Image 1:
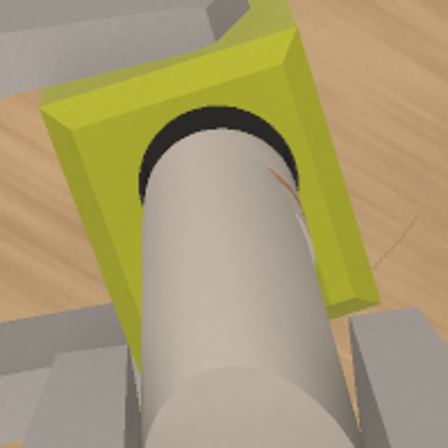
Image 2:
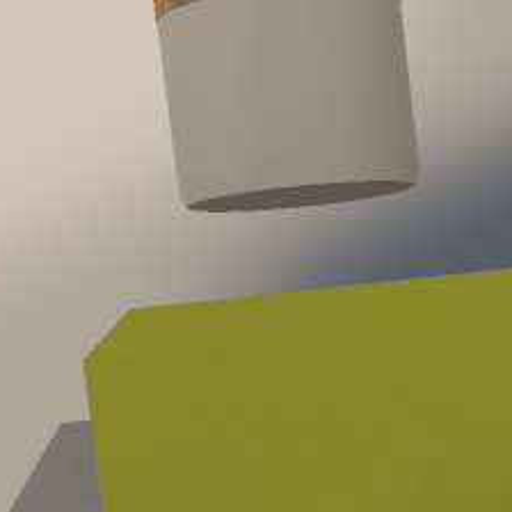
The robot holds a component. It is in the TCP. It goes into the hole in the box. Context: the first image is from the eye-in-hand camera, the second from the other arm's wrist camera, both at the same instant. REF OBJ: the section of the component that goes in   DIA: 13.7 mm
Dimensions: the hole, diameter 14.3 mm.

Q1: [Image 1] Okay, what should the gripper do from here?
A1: It's lined up and straight, so slide it straight in.
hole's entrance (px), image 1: [219, 185]
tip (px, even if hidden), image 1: [221, 202]
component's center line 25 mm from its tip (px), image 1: [233, 292]
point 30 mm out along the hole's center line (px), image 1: [233, 289]
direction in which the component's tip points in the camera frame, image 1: [-0.13, -0.42, 0.90]
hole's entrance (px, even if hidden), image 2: [313, 297]
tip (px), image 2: [301, 197]
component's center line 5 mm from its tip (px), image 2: [290, 107]
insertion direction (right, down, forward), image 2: [0.11, 0.99, 0.11]
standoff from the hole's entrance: 5.7 mm
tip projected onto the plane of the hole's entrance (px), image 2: [313, 297]
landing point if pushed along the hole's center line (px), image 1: [219, 185]
